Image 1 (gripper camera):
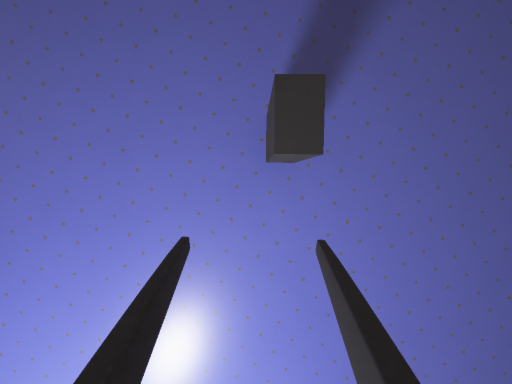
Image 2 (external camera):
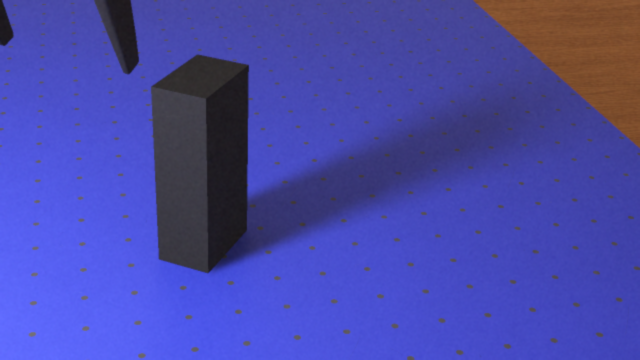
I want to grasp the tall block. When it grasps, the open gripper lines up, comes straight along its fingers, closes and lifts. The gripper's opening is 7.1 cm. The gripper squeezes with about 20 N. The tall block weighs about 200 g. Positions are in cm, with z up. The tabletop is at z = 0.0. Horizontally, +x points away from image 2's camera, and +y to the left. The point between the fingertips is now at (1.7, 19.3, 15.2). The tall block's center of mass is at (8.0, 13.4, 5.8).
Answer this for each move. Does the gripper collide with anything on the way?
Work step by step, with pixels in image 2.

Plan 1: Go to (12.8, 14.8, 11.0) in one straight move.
Path of the gripper's tip: (67, 54) to (187, 53)
Height above the table: 15.2 cm to 11.0 cm
After 10.3 cm, a finger hits the tall block at (219, 69).
Answer: Yes.
